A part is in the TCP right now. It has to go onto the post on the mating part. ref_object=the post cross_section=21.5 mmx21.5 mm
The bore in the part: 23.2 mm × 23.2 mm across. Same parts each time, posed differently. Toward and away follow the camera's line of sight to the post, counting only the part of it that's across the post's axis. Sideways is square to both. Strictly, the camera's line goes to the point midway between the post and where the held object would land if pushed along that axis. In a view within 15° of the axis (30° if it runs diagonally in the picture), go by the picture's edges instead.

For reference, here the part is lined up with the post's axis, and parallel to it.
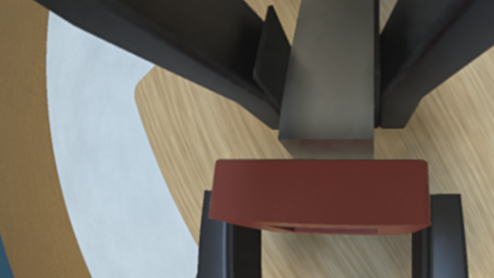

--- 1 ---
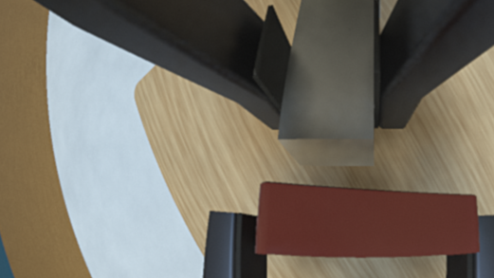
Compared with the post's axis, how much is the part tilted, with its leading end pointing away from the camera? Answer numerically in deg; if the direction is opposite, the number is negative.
0

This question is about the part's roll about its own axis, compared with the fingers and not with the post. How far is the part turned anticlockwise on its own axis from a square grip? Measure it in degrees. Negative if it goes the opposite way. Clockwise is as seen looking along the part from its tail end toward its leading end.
-17

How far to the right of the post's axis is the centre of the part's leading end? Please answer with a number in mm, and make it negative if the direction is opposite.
6.0

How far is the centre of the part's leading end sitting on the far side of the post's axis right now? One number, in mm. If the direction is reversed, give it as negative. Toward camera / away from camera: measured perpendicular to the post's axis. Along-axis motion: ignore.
-1.4

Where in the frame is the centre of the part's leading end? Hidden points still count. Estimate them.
[354, 205]

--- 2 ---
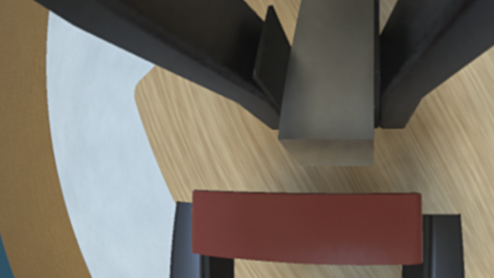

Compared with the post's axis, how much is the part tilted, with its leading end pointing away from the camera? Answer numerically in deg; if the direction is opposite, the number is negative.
-7

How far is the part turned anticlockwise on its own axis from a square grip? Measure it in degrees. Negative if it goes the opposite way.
9

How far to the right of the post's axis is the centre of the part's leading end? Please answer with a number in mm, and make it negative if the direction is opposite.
-2.8

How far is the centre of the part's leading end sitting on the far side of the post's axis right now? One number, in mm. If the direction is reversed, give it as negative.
-3.4

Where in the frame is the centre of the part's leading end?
[317, 197]

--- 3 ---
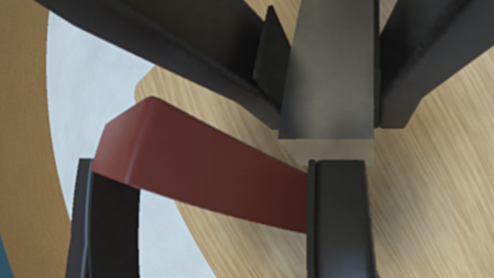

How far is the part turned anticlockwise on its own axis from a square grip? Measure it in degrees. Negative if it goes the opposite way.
28

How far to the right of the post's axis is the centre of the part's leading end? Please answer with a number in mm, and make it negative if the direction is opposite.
-29.9

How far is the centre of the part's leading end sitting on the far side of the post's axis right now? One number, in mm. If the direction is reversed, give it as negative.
-6.6

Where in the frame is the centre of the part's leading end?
[204, 152]

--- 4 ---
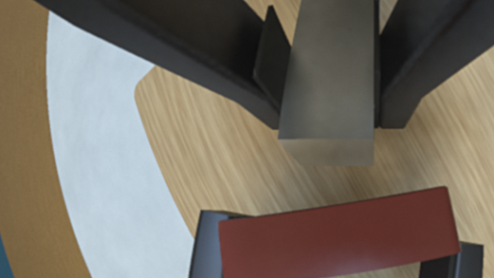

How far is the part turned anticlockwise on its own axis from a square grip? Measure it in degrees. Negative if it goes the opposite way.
11

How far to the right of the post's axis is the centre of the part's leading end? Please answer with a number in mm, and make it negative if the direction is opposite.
2.6

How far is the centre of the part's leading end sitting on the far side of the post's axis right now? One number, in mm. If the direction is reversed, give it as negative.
-2.6

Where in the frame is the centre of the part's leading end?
[339, 217]

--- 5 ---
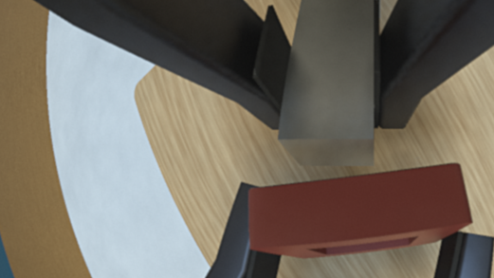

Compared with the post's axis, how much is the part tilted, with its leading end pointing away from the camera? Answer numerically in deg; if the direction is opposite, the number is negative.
5

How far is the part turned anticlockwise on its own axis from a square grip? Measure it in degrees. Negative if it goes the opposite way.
1

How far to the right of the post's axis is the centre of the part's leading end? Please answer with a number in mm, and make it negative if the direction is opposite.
7.5

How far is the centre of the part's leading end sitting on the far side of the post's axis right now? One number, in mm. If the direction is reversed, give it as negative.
1.4

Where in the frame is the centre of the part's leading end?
[360, 201]

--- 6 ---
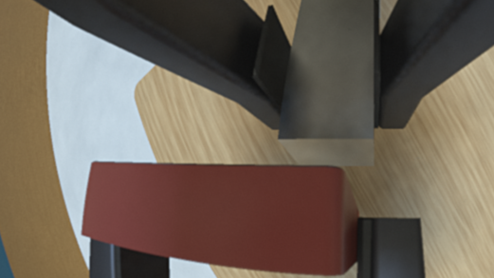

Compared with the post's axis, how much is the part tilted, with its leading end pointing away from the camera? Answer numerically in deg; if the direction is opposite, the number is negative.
0

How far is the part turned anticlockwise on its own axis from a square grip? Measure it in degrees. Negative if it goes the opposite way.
5

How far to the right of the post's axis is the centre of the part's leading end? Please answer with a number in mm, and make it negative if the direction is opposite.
-18.3

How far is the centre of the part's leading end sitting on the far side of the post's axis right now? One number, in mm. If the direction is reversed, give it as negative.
-15.4

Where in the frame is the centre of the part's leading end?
[243, 194]

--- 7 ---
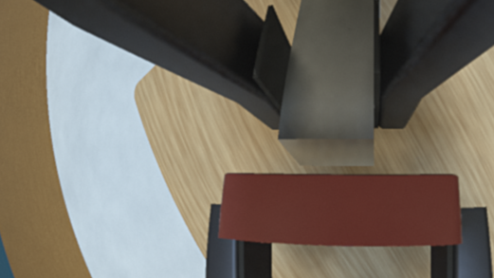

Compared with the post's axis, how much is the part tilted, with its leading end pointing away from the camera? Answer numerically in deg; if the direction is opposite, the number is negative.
0

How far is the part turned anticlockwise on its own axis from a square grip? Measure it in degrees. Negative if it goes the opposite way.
0

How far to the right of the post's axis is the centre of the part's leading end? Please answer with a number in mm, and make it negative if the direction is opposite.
4.0

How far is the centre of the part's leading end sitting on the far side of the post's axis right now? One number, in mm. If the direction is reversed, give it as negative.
-4.0

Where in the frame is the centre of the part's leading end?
[346, 195]
